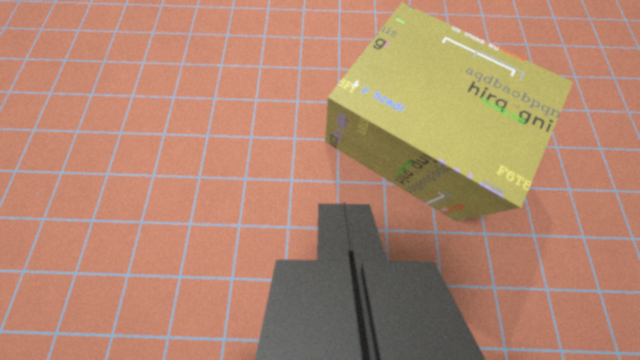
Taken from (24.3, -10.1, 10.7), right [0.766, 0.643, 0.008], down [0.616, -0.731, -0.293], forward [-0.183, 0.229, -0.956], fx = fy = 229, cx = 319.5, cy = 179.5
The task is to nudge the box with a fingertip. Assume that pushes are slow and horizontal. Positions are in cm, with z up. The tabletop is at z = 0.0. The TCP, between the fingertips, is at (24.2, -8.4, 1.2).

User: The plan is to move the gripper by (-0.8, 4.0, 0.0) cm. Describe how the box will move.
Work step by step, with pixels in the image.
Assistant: The push goes from (342, 214) to (381, 136).
In the image, it goes mostly up.
The center of mass is at (429, 116). Projected to the push's height, it's at (423, 123).
The push's line passes left of the center of mass.
Pushing up, left of the center of mass, turns it clockwise.
Answer: It slides, and turns clockwise by about 10° (seen from above).
